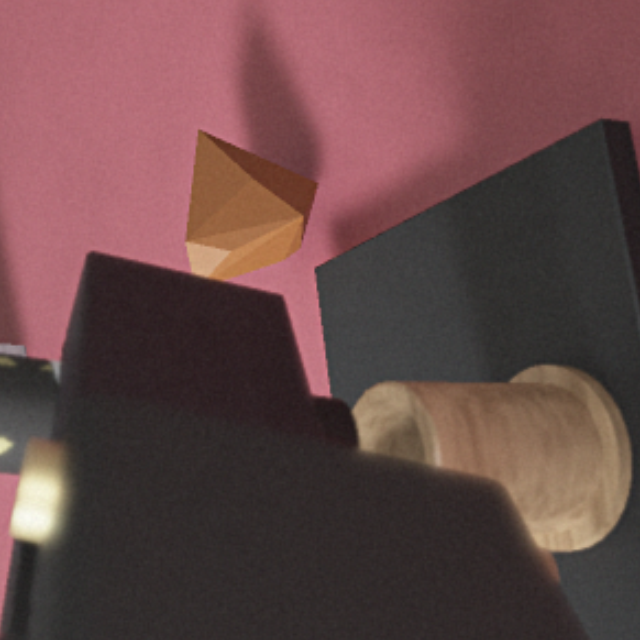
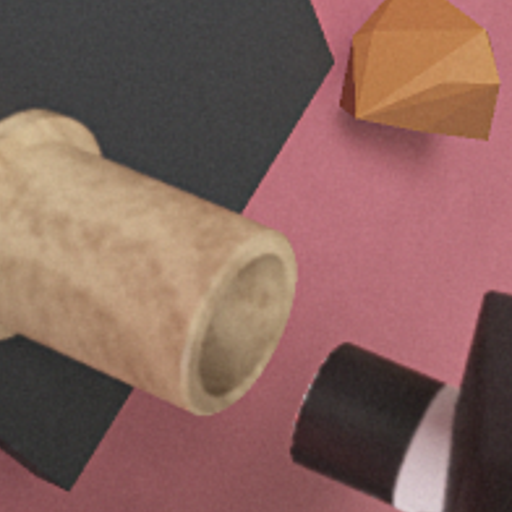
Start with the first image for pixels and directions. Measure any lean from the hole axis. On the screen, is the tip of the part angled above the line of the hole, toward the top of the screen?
No

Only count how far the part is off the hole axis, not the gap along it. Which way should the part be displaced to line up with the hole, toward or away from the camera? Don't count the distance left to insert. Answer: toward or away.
away

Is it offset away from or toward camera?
Toward

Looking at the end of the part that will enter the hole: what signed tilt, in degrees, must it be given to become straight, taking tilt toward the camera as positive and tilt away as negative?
-3°

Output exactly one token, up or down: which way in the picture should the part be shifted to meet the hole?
down

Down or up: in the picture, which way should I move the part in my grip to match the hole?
down
